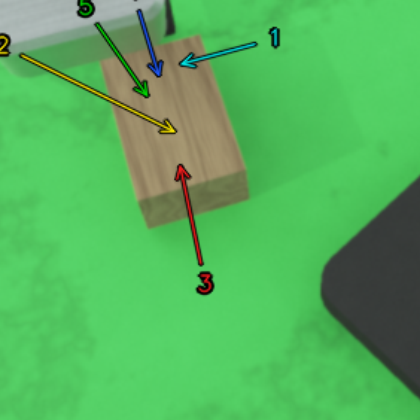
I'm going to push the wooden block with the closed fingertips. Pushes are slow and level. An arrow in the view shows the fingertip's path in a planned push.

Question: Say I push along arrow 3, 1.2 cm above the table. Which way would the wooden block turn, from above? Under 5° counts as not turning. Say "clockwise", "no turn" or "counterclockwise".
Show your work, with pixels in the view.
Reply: The push goes from [200, 263] to [180, 166].
In the view, it goes mostly up.
The center of mass is at [174, 130]. Projected to the push's height, it's at [173, 126].
The push's line passes through the center of mass.
Pushing up, through the center of mass, slides it with almost no turn.
Answer: no turn
